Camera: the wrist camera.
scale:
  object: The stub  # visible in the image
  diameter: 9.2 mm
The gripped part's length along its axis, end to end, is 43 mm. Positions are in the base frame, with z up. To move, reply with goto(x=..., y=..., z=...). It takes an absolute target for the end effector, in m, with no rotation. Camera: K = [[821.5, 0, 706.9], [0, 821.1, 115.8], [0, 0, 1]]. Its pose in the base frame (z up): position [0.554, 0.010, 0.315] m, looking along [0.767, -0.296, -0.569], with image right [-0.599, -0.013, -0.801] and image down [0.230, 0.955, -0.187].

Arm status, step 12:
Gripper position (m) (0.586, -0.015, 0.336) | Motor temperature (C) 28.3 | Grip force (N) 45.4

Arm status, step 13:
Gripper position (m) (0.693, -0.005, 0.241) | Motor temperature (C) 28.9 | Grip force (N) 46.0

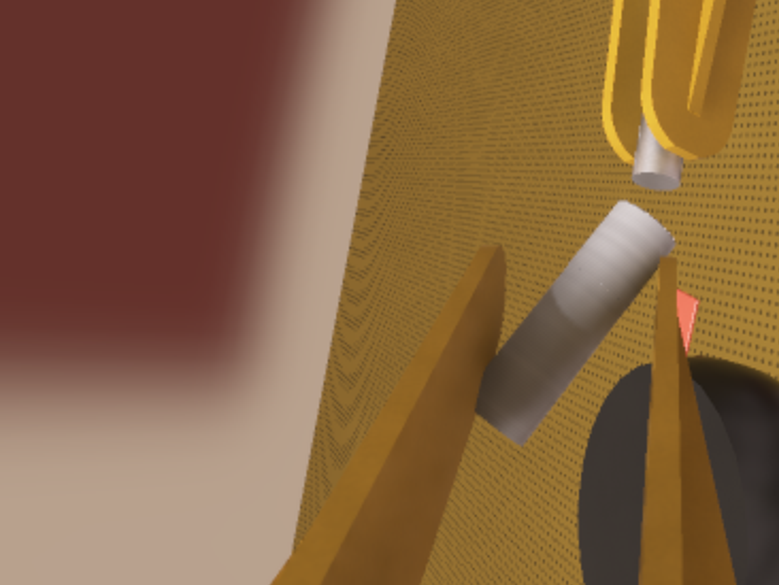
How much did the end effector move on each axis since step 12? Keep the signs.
(0.107, 0.010, -0.095)
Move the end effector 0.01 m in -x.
goto(x=0.683, y=-0.005, z=0.241)
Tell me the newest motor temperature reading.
28.9 C
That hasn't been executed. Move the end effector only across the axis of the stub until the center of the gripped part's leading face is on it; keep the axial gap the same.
goto(x=0.691, y=-0.005, z=0.242)
